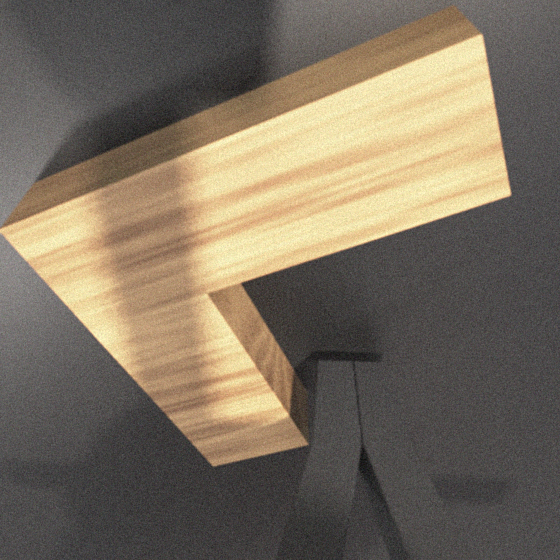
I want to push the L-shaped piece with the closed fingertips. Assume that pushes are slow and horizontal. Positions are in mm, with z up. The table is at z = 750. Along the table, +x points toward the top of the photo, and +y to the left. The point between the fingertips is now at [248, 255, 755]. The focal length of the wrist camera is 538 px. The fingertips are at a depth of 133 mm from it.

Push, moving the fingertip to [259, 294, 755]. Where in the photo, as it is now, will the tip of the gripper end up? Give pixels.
[189, 341]

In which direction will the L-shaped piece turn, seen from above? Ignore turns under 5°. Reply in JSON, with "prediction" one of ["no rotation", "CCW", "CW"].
{"prediction": "CW"}
